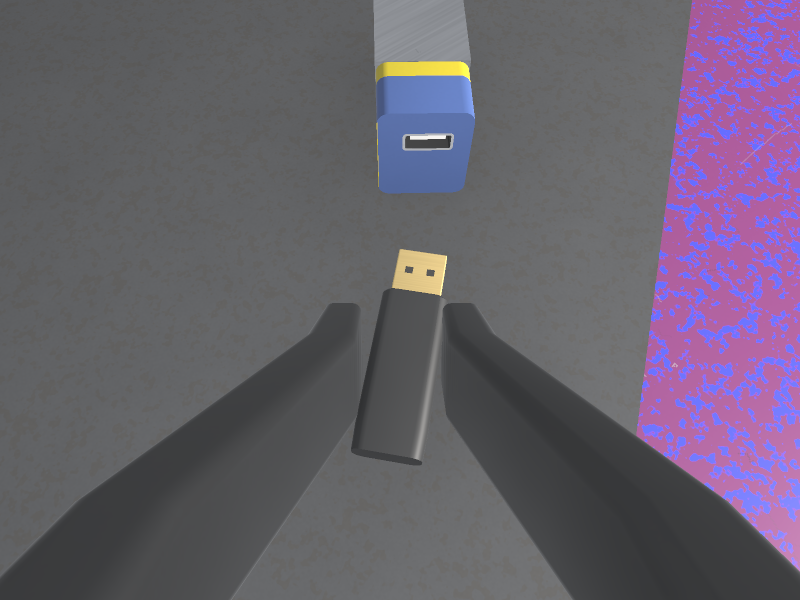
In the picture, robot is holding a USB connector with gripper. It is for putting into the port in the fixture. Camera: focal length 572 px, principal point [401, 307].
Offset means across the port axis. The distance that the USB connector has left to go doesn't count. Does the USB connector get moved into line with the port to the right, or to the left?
right
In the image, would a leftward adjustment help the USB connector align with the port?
No
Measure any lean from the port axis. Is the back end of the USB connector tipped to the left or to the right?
left
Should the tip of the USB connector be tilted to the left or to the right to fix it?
The tip should be tilted to the left.
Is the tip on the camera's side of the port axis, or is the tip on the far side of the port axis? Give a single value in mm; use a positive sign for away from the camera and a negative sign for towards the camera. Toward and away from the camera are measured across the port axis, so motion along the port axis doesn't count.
+5
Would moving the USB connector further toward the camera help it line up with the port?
Yes
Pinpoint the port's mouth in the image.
[427, 142]
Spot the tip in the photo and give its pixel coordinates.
[423, 256]
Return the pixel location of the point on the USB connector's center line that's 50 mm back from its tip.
[386, 454]
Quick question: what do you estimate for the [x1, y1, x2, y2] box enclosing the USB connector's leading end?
[399, 248, 447, 264]
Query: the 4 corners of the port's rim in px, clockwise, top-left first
[405, 135], [451, 135], [449, 148], [404, 148]
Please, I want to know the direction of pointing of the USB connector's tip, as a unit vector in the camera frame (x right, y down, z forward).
[0.17, -0.88, 0.44]
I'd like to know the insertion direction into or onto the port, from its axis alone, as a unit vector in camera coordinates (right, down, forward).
[-0.03, -0.89, 0.45]
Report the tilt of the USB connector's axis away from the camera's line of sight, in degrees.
59°
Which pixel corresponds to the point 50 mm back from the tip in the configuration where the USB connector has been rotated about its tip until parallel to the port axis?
[435, 457]
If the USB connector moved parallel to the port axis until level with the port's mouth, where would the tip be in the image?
[417, 154]
